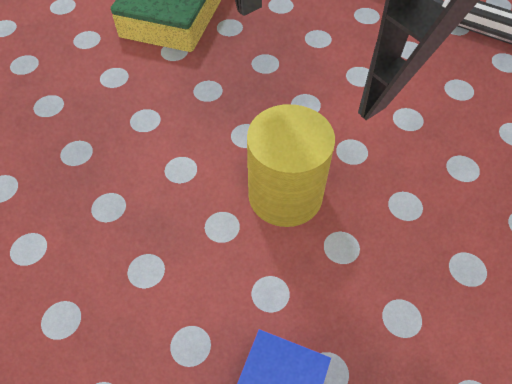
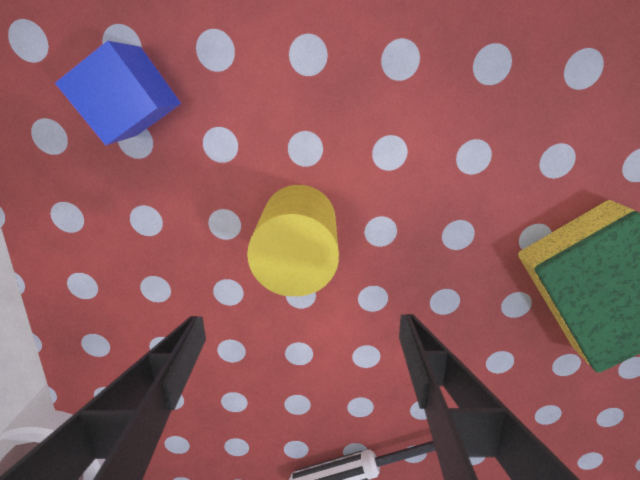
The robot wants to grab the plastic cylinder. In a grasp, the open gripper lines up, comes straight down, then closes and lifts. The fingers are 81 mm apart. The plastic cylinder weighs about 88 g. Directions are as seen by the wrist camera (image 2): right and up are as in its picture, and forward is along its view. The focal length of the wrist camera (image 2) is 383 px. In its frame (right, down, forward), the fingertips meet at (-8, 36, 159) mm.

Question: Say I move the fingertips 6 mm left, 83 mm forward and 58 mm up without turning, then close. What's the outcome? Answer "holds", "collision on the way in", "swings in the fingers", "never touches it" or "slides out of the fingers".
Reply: holds

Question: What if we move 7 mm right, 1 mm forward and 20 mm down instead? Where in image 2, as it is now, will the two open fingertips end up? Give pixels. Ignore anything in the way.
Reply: (221, 374) and (414, 372)
